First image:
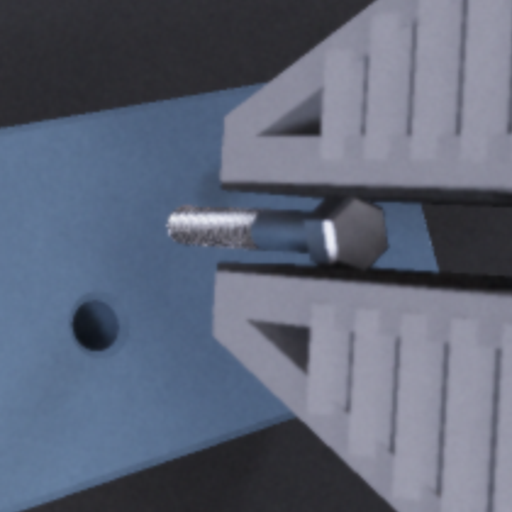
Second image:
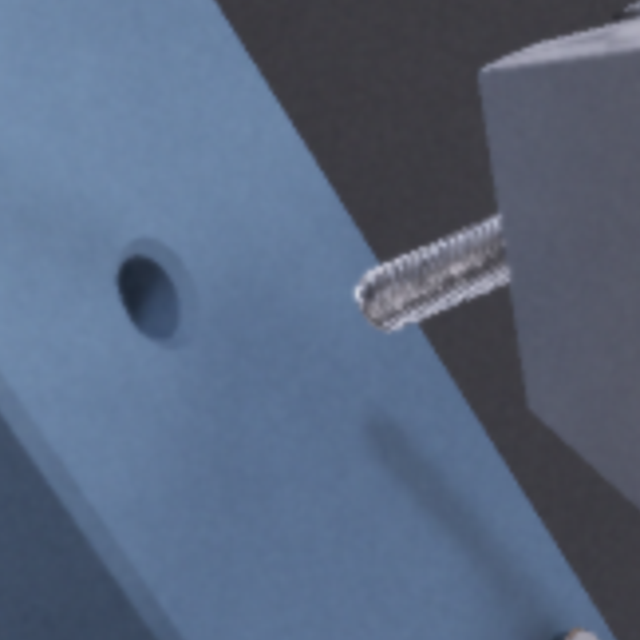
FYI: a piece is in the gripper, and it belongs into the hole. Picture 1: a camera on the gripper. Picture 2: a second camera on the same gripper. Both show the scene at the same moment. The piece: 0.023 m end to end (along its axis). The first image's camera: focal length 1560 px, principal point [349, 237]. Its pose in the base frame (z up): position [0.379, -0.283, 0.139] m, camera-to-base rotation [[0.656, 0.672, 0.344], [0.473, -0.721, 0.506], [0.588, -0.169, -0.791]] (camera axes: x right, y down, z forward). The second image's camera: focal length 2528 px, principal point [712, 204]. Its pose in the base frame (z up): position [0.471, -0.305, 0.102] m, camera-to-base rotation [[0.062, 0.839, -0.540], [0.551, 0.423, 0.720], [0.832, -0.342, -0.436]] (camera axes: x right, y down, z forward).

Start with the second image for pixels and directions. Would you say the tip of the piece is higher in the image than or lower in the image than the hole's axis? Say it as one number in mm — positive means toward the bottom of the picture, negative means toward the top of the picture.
4

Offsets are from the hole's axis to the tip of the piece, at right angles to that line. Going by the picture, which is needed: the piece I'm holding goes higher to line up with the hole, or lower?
higher

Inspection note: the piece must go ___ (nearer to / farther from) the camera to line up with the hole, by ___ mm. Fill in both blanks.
Nearer to, 7 mm

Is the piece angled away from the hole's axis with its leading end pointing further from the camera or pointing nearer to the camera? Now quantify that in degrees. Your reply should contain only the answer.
further, 12 deg

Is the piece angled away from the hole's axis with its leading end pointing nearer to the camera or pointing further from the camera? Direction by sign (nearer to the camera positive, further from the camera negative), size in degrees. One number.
-12
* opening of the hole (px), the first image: [99, 324]
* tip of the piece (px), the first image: [183, 225]
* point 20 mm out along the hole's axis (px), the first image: [237, 287]
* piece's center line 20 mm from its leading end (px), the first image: [330, 233]
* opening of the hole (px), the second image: [159, 293]
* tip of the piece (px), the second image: [379, 301]
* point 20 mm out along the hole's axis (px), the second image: [519, 132]
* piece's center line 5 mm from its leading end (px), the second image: [452, 270]
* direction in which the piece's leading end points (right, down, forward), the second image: [-0.73, 0.31, 0.61]
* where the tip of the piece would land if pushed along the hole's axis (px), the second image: [284, 342]
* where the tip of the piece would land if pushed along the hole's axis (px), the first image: [146, 237]

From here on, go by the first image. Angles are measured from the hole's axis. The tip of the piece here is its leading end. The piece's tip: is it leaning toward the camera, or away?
away

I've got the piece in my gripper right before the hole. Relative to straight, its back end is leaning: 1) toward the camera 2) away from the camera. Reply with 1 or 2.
1
